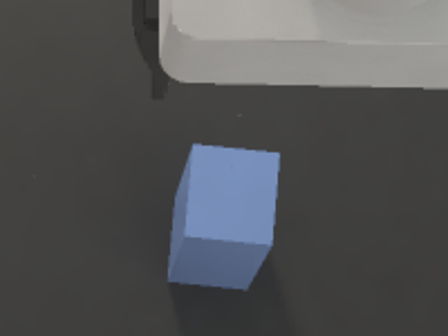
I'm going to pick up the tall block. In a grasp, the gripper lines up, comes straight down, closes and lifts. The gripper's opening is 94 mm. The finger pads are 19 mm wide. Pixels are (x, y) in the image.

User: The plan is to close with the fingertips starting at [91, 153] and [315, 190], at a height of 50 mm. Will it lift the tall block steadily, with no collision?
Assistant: Yes.
